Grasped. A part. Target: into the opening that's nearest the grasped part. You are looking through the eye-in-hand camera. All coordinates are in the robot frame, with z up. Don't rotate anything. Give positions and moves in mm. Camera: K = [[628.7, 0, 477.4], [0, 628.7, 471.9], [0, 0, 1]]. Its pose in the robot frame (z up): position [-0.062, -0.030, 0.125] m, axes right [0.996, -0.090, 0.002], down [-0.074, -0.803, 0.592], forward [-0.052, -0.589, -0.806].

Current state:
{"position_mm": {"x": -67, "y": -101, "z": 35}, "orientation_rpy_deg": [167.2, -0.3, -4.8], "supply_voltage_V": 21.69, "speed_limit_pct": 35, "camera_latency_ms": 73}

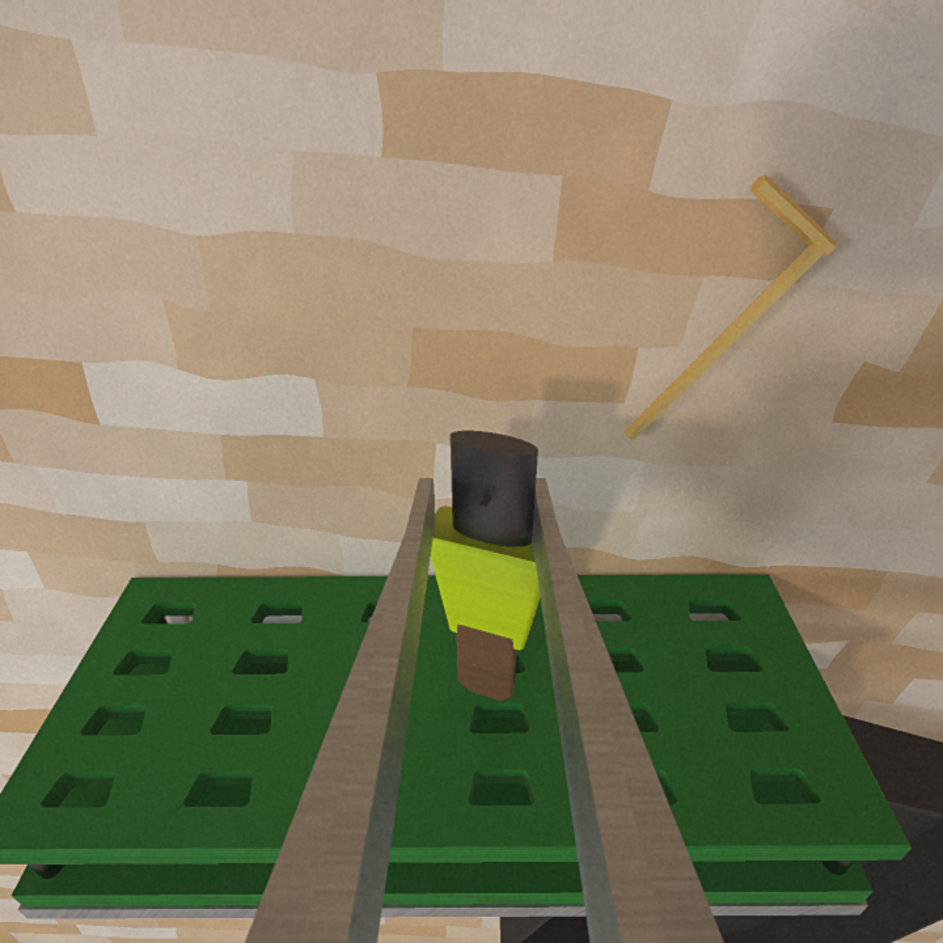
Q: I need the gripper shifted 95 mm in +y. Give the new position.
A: {"x": -67, "y": -6, "z": 35}
